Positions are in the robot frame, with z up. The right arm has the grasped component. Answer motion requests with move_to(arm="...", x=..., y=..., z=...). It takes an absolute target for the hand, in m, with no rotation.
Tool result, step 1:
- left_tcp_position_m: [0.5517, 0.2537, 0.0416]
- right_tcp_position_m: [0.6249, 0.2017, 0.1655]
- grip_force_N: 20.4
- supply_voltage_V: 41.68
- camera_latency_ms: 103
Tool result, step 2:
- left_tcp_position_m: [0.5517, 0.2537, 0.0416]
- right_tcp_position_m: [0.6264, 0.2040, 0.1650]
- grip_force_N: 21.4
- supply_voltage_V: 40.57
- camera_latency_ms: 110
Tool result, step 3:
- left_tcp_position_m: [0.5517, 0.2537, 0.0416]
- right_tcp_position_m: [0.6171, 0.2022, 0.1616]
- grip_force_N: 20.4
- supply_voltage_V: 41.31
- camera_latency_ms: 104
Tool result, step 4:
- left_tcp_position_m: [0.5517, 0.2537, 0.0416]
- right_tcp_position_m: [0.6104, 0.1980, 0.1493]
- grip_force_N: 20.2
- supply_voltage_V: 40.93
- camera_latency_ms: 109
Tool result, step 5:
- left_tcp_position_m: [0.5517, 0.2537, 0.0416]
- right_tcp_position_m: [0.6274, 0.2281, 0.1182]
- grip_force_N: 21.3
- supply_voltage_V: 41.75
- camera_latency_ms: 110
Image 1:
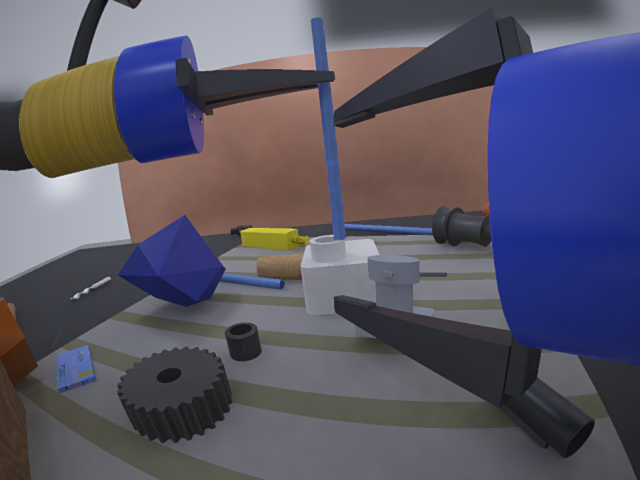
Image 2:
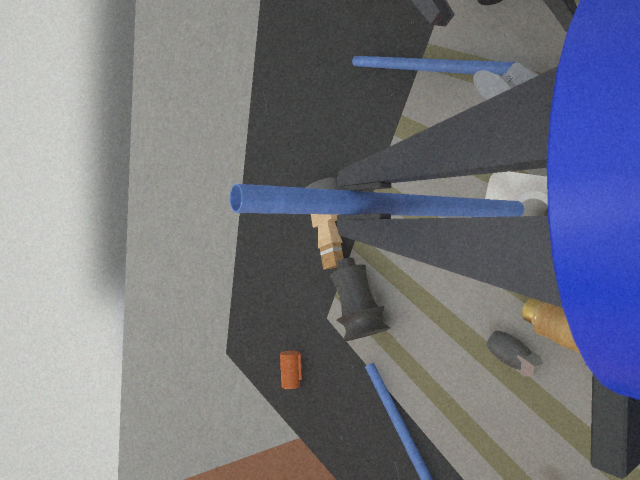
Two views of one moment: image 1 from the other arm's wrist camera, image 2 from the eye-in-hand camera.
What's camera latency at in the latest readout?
110 ms

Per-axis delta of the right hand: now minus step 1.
[0.0025, 0.0264, -0.0473]

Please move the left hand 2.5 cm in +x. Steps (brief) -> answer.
Now at [0.5517, 0.2537, 0.0416]
Move by [0.0250, 0.0000, 0.0000]
x: 0.5517 + 0.0250 = 0.5767
y: 0.2537 + 0.0000 = 0.2537
z: 0.0416 + 0.0000 = 0.0416
Answer: move_to(arm="left", x=0.5767, y=0.2537, z=0.0416)
